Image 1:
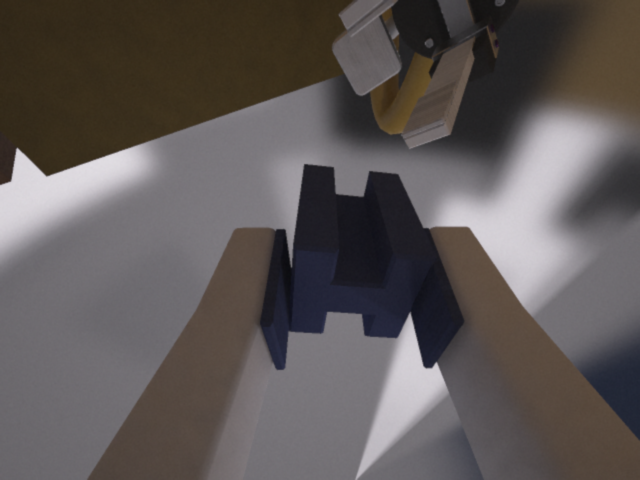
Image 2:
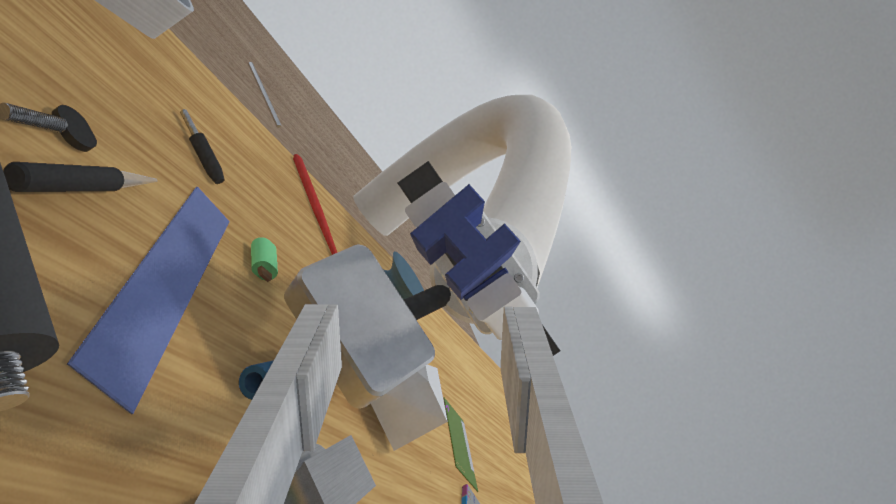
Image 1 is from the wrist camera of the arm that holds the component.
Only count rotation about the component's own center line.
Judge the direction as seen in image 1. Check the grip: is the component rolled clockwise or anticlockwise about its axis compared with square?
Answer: Clockwise
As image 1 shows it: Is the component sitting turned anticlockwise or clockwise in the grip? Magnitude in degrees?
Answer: 7 degrees clockwise
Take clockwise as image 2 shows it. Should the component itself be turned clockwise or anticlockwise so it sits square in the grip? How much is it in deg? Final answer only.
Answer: 7 degrees clockwise
